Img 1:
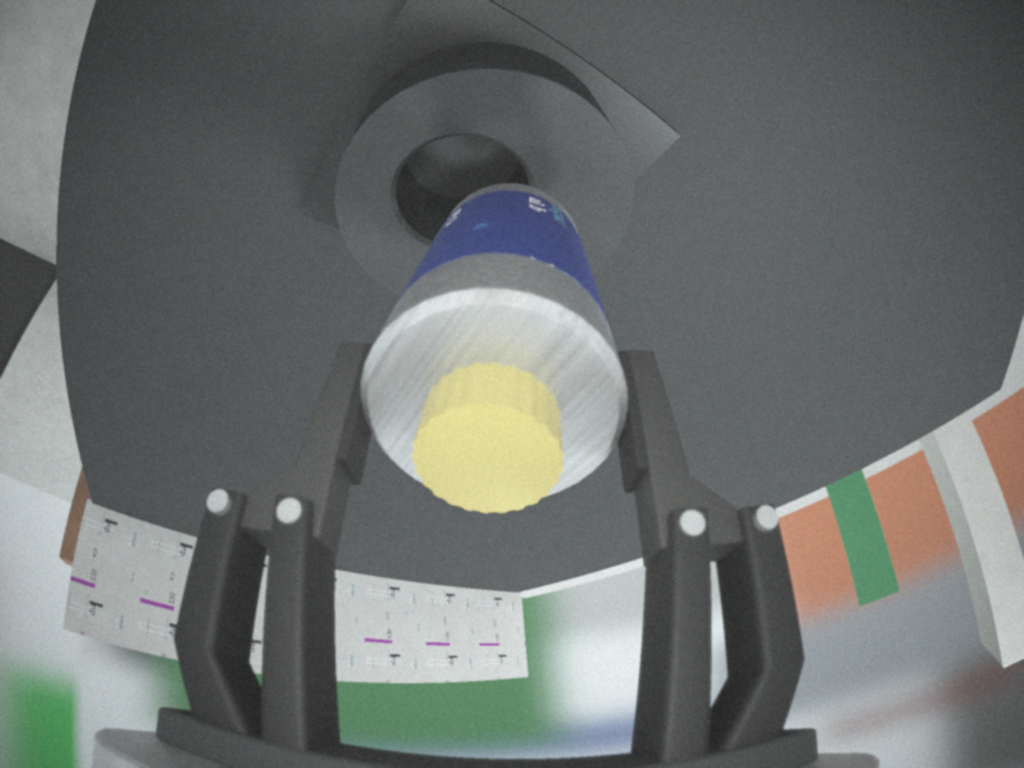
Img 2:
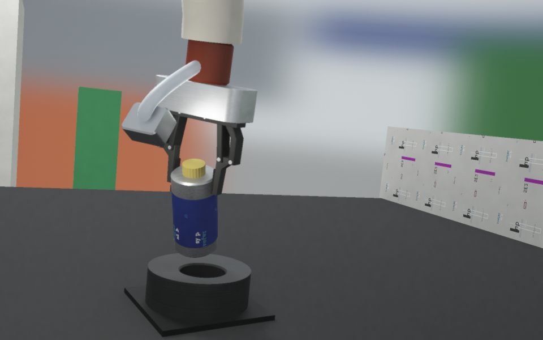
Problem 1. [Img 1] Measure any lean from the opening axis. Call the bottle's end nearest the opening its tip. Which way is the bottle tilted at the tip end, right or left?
Right
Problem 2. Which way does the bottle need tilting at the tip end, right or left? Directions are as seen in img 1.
Left
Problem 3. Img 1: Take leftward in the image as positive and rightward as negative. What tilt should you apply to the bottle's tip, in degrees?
6°
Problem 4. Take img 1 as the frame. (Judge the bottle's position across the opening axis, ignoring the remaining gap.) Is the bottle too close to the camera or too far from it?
Too far
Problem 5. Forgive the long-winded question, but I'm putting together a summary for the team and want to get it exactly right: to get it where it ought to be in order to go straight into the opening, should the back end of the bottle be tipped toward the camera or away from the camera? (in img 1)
Away
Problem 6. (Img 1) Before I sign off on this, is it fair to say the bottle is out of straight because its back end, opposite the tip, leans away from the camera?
No
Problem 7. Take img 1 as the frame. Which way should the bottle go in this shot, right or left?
It should go left.
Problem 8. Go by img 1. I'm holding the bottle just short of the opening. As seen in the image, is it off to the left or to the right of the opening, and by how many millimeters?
To the right, 17.4 mm
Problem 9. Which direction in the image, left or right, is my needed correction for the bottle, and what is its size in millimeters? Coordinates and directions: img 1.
Left, 17.4 mm
